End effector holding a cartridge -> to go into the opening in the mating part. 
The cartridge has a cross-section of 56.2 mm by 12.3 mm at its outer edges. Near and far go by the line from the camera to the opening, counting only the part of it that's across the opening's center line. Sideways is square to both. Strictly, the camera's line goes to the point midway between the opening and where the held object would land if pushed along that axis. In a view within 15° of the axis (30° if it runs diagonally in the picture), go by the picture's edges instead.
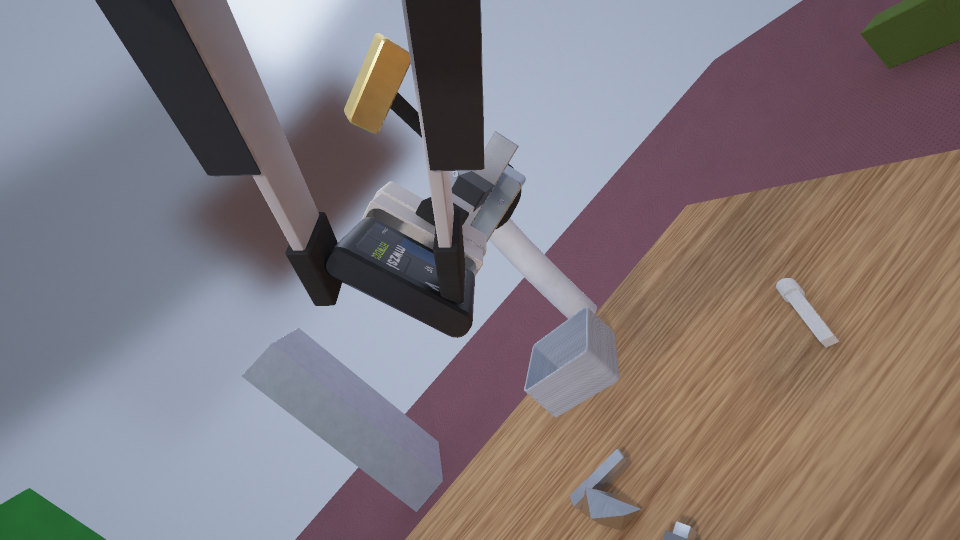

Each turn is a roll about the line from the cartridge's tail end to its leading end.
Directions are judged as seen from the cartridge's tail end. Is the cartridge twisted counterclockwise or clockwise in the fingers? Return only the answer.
clockwise
